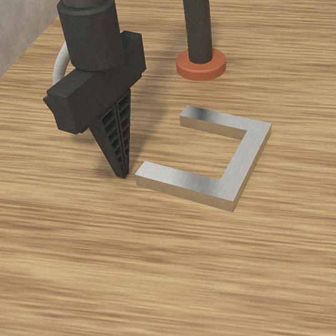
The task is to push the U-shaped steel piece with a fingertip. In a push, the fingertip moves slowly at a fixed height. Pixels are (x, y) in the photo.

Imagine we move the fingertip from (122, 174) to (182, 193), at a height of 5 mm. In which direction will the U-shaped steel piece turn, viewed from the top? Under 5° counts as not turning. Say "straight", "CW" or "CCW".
CCW
